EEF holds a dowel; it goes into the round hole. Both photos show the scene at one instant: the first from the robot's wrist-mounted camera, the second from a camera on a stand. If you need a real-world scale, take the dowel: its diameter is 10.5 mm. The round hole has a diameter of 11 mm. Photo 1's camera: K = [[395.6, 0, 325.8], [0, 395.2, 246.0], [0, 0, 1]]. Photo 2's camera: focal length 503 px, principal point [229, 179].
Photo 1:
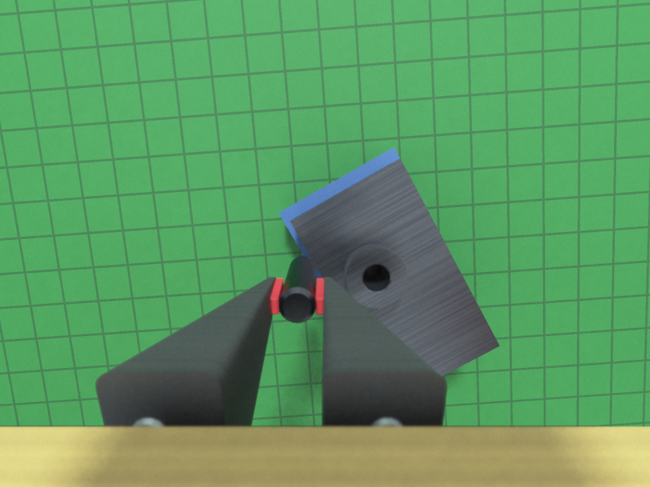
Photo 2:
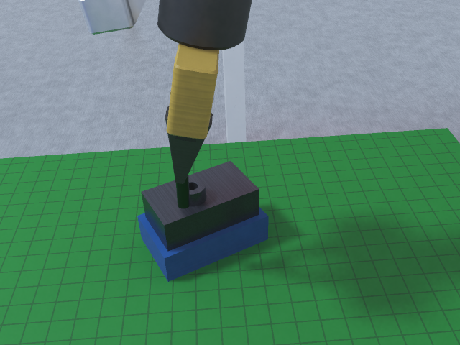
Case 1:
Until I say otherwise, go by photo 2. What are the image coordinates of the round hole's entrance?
[191, 185]
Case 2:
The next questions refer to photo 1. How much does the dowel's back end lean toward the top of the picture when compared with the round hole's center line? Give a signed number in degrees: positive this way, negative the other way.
-2.3
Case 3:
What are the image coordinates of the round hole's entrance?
[376, 278]
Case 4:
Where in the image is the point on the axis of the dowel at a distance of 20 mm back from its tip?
[300, 280]
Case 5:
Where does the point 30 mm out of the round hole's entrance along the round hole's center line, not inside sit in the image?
[388, 297]
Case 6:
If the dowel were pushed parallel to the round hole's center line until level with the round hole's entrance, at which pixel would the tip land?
[302, 267]
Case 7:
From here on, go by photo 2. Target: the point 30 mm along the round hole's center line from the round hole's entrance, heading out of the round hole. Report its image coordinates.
[188, 157]
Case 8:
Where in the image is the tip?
[183, 206]
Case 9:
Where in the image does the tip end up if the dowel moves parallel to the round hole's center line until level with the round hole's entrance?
[184, 207]
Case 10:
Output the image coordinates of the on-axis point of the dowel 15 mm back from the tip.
[182, 191]
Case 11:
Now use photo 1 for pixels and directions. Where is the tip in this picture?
[302, 268]
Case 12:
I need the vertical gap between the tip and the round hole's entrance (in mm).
1 mm
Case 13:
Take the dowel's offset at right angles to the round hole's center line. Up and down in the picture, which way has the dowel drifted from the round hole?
Up
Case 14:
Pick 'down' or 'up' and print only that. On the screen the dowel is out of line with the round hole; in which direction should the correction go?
down
